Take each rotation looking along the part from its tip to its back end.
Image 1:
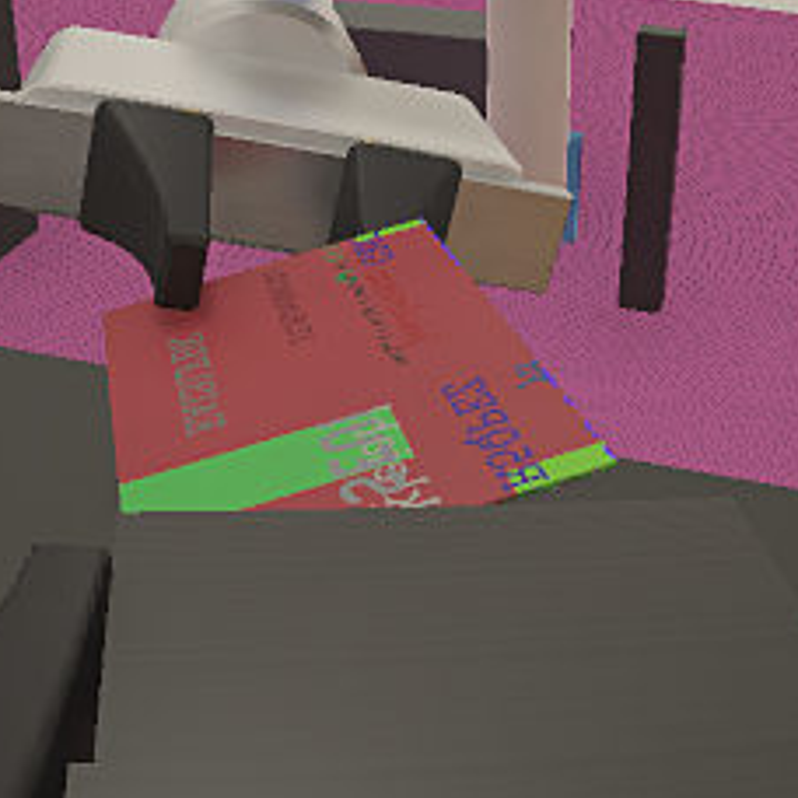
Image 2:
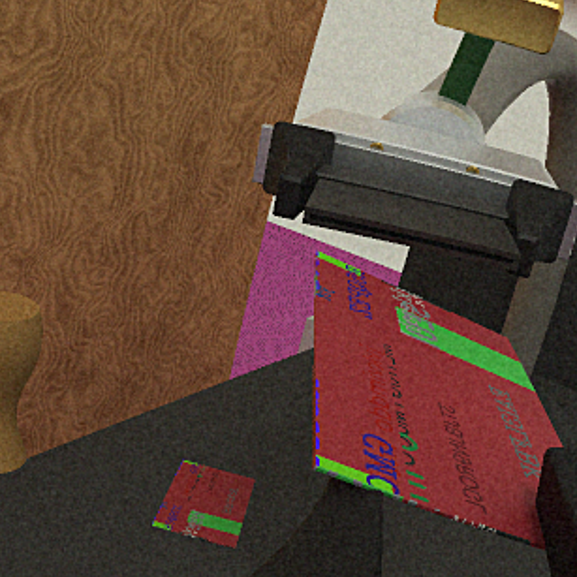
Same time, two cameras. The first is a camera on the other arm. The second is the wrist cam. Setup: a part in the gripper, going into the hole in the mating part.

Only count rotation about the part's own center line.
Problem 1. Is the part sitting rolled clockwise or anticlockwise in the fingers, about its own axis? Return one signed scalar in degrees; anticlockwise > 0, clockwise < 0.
+25

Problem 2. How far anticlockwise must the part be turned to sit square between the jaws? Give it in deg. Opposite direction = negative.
-25
